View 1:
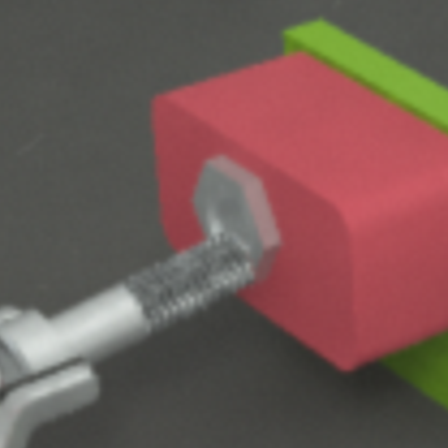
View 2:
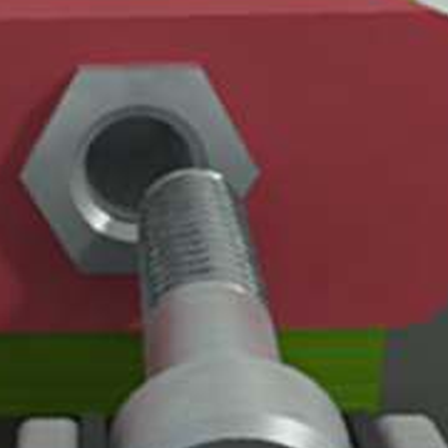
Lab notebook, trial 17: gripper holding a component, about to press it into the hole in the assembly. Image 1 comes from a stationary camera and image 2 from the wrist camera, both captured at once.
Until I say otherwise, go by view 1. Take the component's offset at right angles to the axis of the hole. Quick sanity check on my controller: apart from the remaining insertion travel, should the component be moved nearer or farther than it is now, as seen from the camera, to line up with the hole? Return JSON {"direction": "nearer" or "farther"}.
{"direction": "farther"}

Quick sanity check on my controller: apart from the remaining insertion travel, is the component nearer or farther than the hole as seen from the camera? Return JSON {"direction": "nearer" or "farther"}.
{"direction": "nearer"}

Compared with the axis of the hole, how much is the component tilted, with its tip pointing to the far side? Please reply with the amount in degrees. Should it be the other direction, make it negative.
-6
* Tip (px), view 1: (239, 256)
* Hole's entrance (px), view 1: (227, 223)
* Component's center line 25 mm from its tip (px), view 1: (158, 297)
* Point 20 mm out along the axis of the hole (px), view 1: (162, 246)
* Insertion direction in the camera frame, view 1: [0.76, -0.34, 0.56]
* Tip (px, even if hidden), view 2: (190, 216)
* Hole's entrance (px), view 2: (139, 174)
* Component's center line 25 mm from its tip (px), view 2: (202, 301)
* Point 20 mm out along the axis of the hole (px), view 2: (146, 214)
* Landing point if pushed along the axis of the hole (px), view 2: (189, 213)
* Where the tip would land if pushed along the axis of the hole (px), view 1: (244, 254)

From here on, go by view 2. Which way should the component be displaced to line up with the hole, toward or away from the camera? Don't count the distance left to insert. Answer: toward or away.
toward
